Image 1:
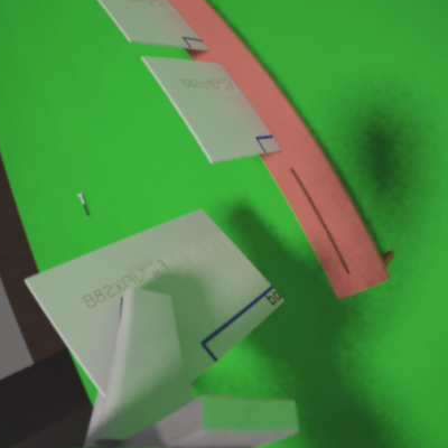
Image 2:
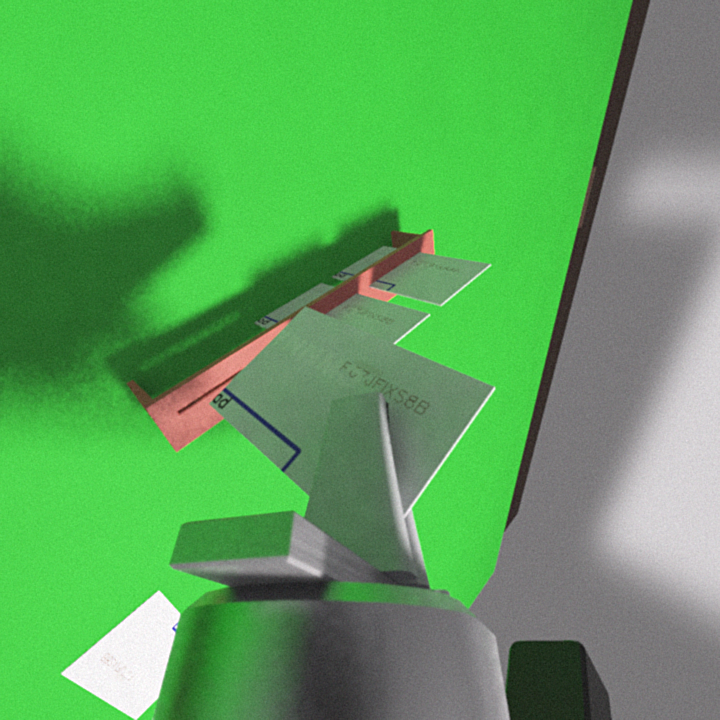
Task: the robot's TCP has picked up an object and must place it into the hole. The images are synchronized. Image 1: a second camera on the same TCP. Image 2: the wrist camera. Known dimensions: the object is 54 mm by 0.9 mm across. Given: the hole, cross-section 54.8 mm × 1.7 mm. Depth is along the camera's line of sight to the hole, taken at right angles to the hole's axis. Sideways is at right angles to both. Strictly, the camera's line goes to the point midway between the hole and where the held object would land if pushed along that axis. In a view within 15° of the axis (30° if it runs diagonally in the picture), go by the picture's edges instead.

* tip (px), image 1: (241,253)
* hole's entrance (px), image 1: (320,220)
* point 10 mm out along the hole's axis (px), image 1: (312,225)
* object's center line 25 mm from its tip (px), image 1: (206,274)
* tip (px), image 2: (259,352)
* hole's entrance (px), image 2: (231,378)
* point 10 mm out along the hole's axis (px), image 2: (242,386)
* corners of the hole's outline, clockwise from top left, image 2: (179,410), (274,348), (275,351), (181,413)
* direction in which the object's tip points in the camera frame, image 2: [-0.70, -0.35, 0.62]
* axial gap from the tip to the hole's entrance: 32.4 mm
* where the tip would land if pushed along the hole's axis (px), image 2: (219,331)
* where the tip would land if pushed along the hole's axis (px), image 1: (278,233)
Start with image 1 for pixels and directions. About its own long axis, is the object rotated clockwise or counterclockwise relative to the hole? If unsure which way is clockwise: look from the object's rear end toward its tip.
counterclockwise
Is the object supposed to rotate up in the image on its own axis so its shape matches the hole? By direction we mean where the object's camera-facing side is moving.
no
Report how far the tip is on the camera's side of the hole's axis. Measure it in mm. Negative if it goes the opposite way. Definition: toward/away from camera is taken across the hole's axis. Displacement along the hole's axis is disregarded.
-24.5
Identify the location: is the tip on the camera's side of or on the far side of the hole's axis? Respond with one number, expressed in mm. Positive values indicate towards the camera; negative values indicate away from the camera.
-24.5
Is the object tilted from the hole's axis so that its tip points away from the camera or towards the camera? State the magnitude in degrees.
1 degree away
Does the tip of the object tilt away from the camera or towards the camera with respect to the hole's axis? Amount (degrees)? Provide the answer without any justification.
1 degree away
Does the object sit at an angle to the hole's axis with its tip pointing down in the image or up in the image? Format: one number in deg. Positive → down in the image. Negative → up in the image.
-2
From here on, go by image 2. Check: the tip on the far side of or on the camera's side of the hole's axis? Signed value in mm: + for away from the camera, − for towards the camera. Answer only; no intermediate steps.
-19.3
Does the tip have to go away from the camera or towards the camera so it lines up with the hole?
away
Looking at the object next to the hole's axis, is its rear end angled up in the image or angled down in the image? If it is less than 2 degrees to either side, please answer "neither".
down
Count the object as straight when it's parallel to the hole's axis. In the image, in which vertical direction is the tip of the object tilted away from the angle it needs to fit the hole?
Up
